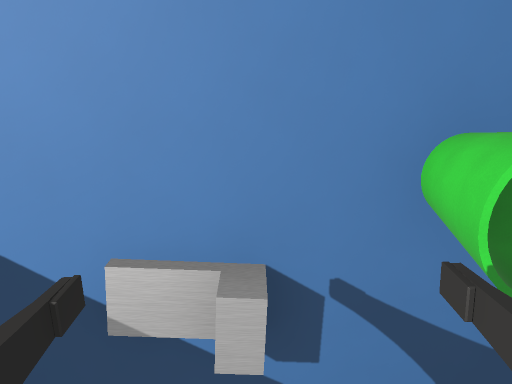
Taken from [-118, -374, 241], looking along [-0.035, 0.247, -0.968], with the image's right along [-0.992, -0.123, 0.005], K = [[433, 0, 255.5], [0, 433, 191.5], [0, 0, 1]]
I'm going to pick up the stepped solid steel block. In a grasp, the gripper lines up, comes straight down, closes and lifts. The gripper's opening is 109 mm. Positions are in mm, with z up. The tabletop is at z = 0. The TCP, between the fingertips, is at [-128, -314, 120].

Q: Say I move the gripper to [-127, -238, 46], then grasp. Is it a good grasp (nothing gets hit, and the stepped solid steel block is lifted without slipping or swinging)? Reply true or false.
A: false

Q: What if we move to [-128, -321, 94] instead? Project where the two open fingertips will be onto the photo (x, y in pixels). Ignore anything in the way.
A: [111, 240] and [414, 229]

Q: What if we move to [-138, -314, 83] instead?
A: [147, 248] and [426, 238]
